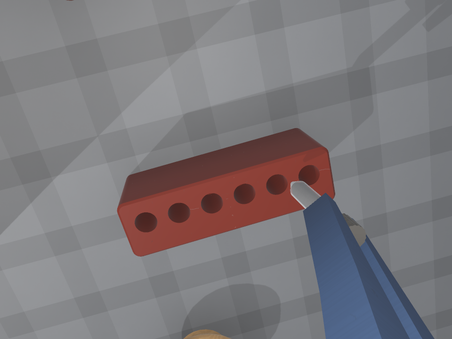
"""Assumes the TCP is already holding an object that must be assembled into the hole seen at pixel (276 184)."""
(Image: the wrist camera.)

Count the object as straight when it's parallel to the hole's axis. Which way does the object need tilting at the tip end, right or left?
Right
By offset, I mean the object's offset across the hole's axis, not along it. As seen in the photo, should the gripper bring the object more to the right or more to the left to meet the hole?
It should bring it more to the left.
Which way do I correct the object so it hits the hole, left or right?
left
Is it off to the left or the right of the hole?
right
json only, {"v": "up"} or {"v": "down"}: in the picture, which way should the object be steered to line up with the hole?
{"v": "down"}
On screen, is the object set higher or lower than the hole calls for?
higher
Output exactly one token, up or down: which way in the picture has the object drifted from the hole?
up
